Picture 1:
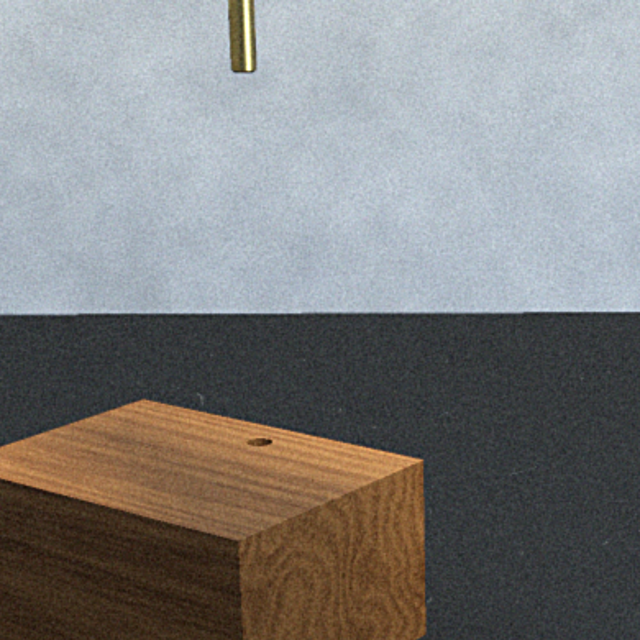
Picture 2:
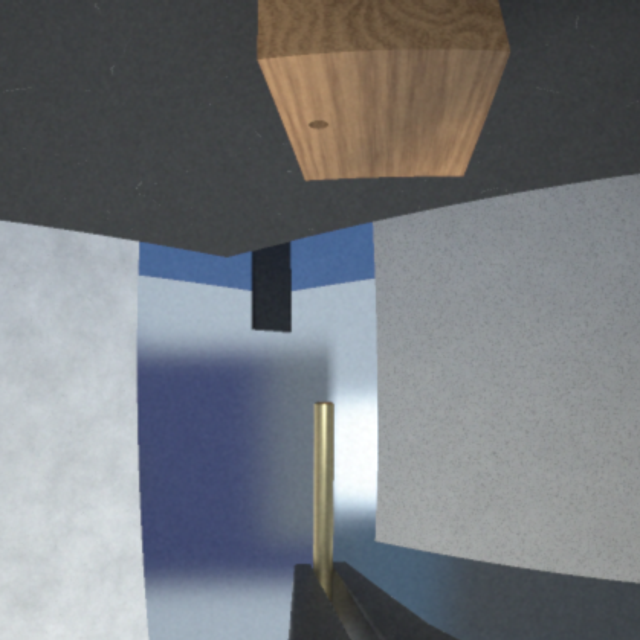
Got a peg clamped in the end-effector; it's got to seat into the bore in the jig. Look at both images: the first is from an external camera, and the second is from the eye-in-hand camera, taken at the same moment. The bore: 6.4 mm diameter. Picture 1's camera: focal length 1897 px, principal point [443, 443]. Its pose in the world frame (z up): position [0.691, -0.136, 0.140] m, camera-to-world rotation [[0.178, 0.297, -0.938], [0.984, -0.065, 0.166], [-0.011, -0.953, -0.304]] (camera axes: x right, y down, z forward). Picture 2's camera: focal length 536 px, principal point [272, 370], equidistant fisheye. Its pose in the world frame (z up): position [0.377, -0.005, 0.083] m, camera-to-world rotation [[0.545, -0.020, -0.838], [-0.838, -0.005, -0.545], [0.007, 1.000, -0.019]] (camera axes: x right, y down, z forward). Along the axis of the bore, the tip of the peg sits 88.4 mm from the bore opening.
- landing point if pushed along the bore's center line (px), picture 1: [259, 442]
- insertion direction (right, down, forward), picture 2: [-0.01, -1.00, 0.02]
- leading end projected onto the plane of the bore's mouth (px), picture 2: [318, 124]
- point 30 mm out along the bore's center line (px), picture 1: [254, 321]
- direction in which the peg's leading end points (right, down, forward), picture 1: [0.01, 0.95, 0.30]
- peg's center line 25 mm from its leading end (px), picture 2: [324, 484]
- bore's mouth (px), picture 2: [318, 124]
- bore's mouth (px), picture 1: [259, 442]
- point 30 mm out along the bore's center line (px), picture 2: [321, 210]

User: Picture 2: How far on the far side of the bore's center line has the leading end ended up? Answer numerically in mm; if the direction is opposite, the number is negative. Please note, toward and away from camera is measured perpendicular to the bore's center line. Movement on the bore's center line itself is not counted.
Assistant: 0.0

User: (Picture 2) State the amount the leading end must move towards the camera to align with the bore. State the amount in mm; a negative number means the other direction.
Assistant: 0.0
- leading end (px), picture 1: [244, 72]
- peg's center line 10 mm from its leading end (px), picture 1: [242, 27]
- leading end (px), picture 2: [324, 401]
